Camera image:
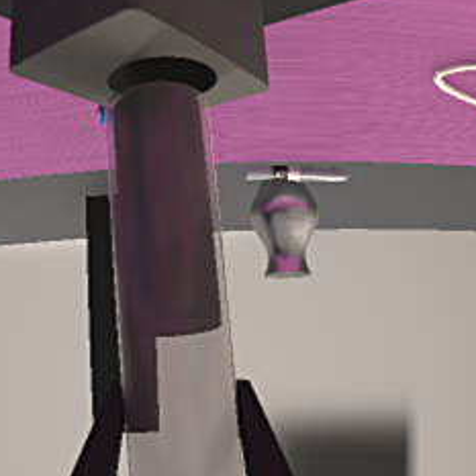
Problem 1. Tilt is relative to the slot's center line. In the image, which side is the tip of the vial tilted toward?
Left
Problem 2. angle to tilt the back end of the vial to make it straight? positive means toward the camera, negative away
-7°
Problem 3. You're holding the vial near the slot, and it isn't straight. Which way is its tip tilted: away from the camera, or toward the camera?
away
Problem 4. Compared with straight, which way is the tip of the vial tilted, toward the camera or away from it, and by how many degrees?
Away from the camera, 7°
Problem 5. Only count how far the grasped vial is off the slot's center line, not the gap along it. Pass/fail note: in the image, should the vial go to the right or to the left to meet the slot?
To the right
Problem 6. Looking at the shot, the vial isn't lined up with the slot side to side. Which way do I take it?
Right
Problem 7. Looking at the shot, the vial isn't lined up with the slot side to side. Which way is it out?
Left
